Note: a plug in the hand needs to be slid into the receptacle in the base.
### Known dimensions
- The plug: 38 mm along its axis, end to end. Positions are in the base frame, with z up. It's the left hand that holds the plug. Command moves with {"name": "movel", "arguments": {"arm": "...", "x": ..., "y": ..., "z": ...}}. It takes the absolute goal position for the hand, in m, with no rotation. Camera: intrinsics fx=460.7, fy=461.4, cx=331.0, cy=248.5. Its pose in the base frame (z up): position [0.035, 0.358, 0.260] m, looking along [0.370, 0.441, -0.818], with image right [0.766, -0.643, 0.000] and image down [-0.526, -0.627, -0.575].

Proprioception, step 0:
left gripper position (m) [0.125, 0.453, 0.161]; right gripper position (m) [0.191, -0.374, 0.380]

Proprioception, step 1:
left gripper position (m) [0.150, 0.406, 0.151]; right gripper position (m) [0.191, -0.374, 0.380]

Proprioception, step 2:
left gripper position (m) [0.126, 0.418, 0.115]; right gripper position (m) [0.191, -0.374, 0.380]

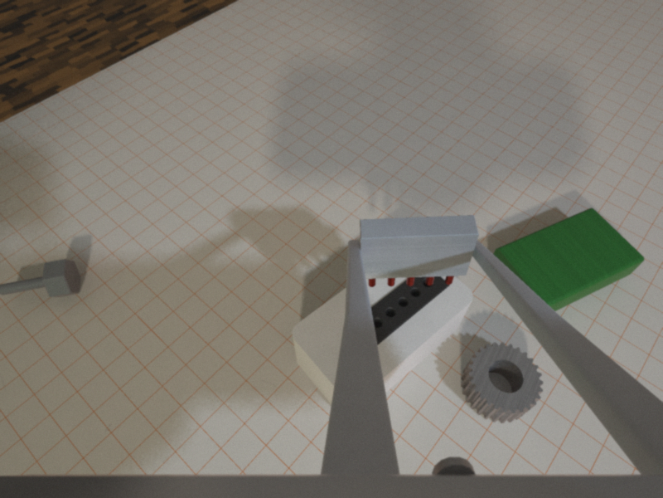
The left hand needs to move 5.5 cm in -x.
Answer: {"name": "movel", "arguments": {"arm": "left", "x": 0.071, "y": 0.418, "z": 0.115}}

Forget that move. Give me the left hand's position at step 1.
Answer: [0.150, 0.406, 0.151]
